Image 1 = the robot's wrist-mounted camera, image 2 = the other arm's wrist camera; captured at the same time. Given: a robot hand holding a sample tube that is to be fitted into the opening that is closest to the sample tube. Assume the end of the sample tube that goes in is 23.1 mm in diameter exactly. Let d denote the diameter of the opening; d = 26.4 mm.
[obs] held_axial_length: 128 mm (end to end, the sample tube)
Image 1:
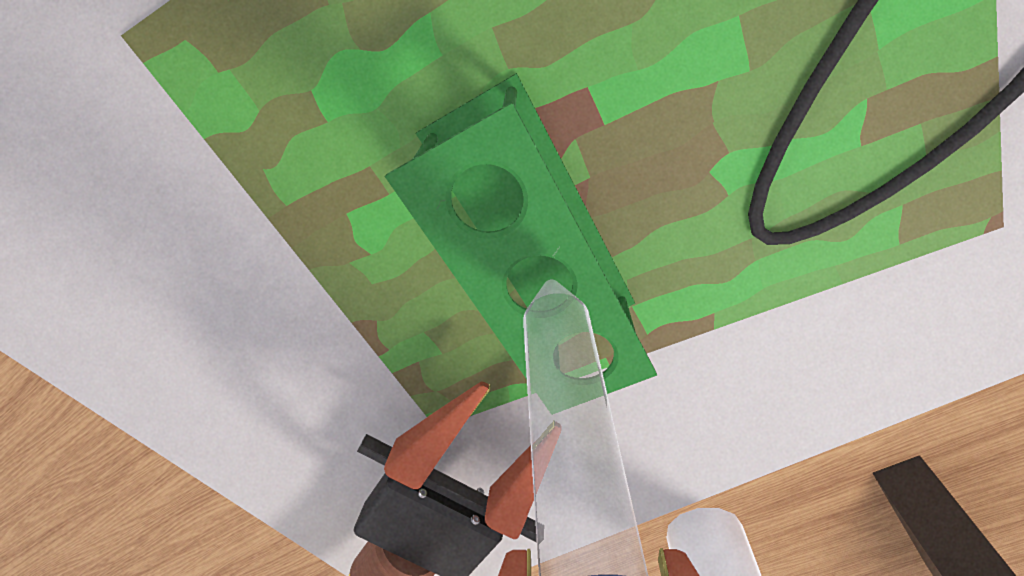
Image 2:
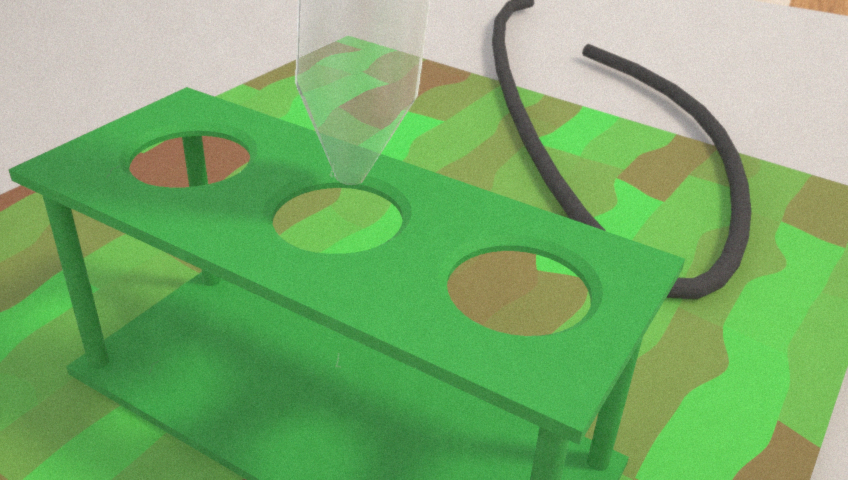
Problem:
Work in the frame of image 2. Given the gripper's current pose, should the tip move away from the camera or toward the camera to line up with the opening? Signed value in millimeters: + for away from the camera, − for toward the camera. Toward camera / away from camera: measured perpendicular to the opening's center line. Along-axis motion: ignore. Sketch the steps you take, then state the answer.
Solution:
Image 2: tip at (349, 177), opening at (337, 210)
Image 1: tip at (551, 285), opening at (539, 286)
Let g be the gap along the axis, d the offset away from image 2's camera, and s the offset to the right in image 2
s ≈ 2.6 mm
In image 2 it looks 6.7 mm out along the axis: 0.84 g + 0.55 d - 0.01 s = 6.7
In image 1 it looks -0.3 mm out along the axis: 0.52 g - 0.76 d + 0.39 s = -0.3
Solving: g = 4.7 mm, d = 5.0 mm
Answer: -5.0
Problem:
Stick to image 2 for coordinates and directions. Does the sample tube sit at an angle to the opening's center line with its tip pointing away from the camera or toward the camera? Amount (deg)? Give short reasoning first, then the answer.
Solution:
Tip at (349, 177)
30 mm back along its center line: (361, 38)
If it were straight, that would be at (348, 35)
The difference has a component of 2.6 px toward the camera
At about 2.04 px/mm, that's 2.6 / 2.04 = 1.3 mm
Its rear end leans asin(1.3 / 30) = 2° that way, so its tip points away from the camera
Answer: away, 2 deg
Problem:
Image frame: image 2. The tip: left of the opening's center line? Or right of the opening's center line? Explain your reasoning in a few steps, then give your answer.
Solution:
Tip at (349, 177), opening at (337, 210)
Gap along the axis ≈ 4.7 mm
Pushed straight in, it lands at (350, 197)
Its miss has a component of 12.6 px right
Scale that way ≈ 4.91 px/mm
Offset = 12.6 / 4.91 = 2.6 mm
Answer: right
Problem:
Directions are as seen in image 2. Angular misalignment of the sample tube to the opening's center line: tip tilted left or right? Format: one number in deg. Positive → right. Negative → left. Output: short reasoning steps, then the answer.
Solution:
Tip at (349, 177)
30 mm back along its center line: (361, 38)
If it were straight, that would be at (348, 35)
The difference has a component of 12.9 px right
At about 5.52 px/mm, that's 12.9 / 5.52 = 2.3 mm
Its rear end leans asin(2.3 / 30) = 4° that way, so its tip points left
Answer: -4
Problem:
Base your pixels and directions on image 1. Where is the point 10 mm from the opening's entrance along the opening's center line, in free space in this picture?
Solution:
(539, 300)
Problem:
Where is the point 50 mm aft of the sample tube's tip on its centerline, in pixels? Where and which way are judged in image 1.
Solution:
(564, 380)
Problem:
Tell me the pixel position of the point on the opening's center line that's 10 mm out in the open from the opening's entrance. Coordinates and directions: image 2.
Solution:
(336, 167)
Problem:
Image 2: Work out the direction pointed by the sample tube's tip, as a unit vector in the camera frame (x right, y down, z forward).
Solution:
[-0.12, 0.79, 0.60]
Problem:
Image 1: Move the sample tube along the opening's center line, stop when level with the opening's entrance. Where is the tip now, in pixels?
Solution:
(550, 279)
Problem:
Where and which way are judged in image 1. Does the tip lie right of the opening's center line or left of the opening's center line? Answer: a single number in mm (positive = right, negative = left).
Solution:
+4.6
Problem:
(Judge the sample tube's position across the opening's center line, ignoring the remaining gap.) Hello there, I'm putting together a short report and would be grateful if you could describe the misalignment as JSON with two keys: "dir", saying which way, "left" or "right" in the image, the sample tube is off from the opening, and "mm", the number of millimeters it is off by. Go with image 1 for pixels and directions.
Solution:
{"dir": "right", "mm": 4.6}
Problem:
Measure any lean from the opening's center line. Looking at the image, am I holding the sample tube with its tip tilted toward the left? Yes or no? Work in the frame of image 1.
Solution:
Yes
